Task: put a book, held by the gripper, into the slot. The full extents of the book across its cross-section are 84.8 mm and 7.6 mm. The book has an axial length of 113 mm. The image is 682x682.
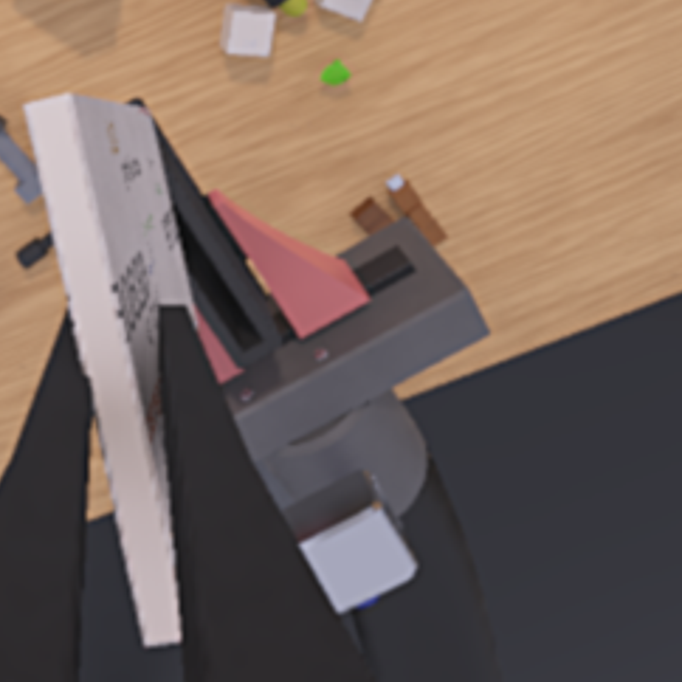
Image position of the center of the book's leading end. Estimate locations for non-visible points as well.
(168, 252)
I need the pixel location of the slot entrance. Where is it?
(191, 254)
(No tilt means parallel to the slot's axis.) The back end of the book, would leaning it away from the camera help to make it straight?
Yes
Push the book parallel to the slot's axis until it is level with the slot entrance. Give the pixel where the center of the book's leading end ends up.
(162, 211)
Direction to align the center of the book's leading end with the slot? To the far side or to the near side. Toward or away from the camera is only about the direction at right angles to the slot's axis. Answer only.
far side
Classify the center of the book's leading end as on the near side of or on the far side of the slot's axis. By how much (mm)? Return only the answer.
near side, 17.3 mm
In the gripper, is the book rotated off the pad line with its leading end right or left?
right
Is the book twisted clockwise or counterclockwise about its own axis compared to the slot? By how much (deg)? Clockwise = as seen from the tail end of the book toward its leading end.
clockwise, 19°
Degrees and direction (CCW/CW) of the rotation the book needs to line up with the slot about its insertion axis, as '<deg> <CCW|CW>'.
19 CCW
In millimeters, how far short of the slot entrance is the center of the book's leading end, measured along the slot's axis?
34.5 mm
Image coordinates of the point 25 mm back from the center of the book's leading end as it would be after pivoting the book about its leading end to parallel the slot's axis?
(174, 289)
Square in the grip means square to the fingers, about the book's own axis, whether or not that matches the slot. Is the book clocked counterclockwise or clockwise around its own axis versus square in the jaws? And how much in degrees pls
counterclockwise, 14°
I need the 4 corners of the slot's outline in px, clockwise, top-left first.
(113, 159), (135, 145), (264, 341), (243, 353)
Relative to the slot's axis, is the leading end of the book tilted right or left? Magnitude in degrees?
right, 5°
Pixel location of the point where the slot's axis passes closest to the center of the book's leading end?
(202, 300)
